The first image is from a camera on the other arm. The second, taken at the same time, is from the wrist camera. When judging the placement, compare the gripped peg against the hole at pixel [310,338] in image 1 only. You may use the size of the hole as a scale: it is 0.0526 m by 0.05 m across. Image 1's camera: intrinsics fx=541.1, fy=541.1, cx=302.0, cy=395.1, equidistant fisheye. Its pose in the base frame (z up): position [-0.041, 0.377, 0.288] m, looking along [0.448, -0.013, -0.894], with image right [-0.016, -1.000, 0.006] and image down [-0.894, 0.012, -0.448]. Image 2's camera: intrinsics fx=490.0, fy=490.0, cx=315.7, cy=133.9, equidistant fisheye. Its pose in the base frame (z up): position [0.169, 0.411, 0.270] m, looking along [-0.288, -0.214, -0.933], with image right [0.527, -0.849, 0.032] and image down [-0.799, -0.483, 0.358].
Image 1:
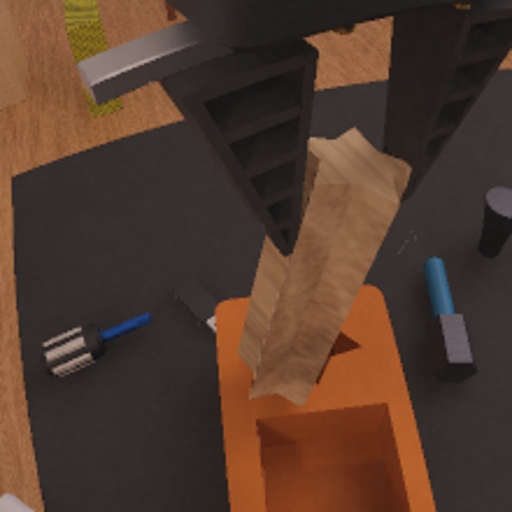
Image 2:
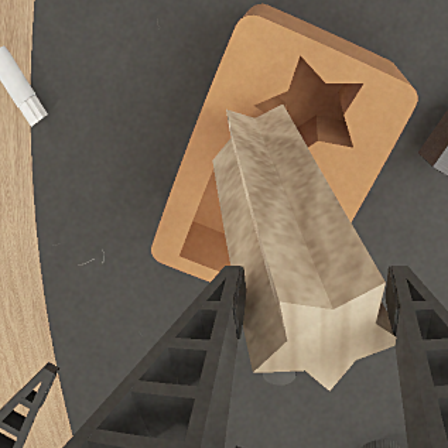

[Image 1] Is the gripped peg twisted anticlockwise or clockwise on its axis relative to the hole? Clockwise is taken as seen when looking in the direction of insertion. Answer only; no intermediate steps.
anticlockwise
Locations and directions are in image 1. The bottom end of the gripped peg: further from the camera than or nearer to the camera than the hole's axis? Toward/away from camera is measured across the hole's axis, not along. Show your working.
Image 1: tip at (278, 371), hole at (310, 338)
Image 2: tip at (256, 142), hole at (312, 111)
Let g be the gap along the axis, d the offset away from image 1's camera, and s the offset to the right in image 1
s ≈ -15.9 mm
In image 1 it looks -16.4 mm out along the axis: 0.54 g + 0.84 d + 0.04 s = -16.4
In image 2 it looks 12.3 mm out along the axis: 0.31 g - 0.77 d + 0.55 s = 12.3
Solving: g = 8.2 mm, d = -24.0 mm
So: nearer
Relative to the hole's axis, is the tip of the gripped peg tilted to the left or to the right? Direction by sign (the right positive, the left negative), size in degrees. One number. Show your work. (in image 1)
Tip at (278, 371)
50 mm back along its center line: (302, 306)
If it were straight, that would be at (274, 311)
The difference has a component of 27.7 px to the right
At about 2.47 px/mm, that's 27.7 / 2.47 = 11.2 mm
Its rear end leans asin(11.2 / 50) = 13° that way, so its tip points to the left
So: -13
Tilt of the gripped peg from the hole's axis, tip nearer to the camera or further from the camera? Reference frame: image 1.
nearer
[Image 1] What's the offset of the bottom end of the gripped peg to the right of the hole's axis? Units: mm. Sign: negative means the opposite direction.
-15.9
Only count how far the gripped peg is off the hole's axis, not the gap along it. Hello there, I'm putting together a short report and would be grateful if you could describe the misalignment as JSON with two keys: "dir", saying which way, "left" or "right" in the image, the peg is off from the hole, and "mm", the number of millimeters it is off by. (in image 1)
{"dir": "left", "mm": 15.9}
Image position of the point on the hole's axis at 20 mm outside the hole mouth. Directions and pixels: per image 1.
(310, 316)
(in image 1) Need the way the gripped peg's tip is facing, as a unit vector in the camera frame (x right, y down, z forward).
[-0.23, 0.50, 0.84]
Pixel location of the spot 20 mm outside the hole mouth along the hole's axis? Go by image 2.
(313, 126)
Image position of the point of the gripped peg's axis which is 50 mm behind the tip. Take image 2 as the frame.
(276, 197)
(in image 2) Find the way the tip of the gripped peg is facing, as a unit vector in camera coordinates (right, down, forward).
[-0.26, -0.40, 0.88]
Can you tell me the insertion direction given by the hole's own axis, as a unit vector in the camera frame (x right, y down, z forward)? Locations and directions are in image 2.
[-0.03, -0.36, 0.93]
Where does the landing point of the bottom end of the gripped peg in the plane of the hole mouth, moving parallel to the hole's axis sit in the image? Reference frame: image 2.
(257, 136)
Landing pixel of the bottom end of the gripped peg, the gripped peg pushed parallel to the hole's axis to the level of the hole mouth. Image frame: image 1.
(279, 379)
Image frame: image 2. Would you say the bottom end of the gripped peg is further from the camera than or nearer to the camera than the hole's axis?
further
